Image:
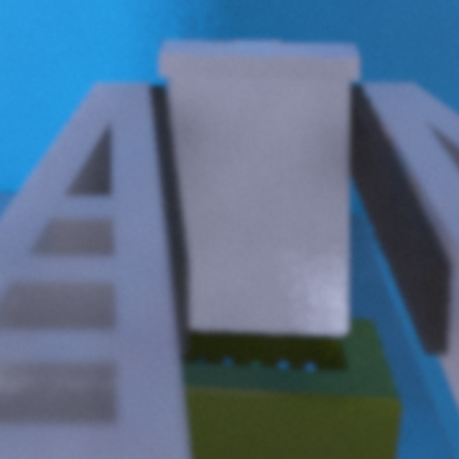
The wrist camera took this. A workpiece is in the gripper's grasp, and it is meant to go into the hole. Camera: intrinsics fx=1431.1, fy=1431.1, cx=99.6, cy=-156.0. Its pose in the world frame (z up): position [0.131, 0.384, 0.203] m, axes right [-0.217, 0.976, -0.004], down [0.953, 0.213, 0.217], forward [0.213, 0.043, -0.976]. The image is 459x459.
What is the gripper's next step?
Tilt the workpiece's rear end 5° right and 8° toward the camera, pivoting on its tip. Turn it 6° counterclockwise, as seen from its rear end. Move the workpiece 3.7 mm away from the camera. Then slide it straight in.
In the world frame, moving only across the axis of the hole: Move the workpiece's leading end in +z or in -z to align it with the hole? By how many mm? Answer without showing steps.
3.6 mm -z
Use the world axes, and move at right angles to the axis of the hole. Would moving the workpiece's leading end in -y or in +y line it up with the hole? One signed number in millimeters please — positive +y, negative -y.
0.8
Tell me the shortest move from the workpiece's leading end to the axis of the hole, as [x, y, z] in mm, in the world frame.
[-0.1, 0.8, -3.6]
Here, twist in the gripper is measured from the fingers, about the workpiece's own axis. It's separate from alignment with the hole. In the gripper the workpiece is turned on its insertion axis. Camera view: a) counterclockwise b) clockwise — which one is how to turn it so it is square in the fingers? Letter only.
a
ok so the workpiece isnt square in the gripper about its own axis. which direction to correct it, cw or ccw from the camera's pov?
ccw
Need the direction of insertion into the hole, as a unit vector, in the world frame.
[0.99, 0.16, 0.00]
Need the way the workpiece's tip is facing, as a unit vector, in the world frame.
[0.96, 0.22, 0.15]
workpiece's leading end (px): (257, 321)
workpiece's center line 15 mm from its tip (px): (258, 155)
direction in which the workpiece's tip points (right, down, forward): [0.00, 1.00, 0.07]
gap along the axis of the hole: 5.0 mm
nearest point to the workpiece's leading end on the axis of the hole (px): (261, 300)
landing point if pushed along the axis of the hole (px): (252, 371)
